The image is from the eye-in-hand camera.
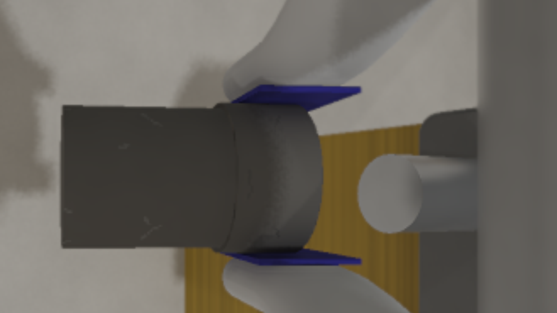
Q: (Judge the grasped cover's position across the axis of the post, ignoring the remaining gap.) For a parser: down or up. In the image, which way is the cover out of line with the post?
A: up

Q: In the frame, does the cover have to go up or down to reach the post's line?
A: It has to go down in the frame.

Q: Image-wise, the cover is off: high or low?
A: High

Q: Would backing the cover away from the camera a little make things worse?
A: No

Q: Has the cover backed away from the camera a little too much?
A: No

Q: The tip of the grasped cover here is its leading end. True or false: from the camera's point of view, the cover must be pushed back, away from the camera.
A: True

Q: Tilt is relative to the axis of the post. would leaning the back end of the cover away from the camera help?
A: no
